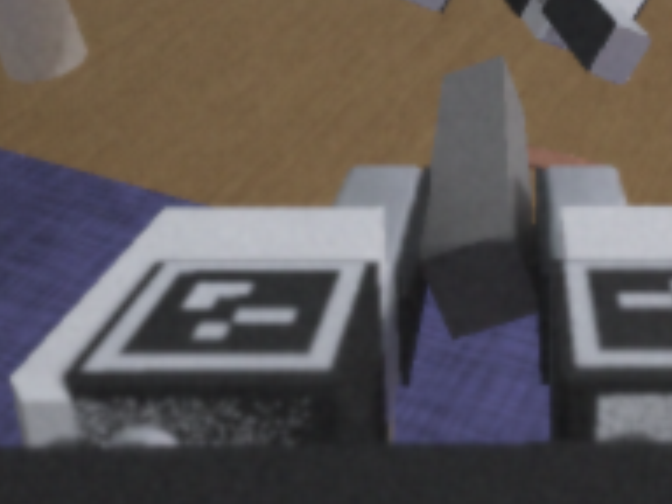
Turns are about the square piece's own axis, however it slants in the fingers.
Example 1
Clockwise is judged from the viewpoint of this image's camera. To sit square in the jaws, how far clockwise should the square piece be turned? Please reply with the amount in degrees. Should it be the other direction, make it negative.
19
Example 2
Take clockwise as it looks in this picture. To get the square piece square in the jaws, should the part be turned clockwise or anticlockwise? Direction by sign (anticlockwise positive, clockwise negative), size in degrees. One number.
-19
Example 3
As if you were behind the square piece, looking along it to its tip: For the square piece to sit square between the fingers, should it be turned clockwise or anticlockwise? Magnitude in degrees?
19° clockwise
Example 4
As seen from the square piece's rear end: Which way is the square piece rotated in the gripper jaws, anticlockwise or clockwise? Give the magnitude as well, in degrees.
19° anticlockwise
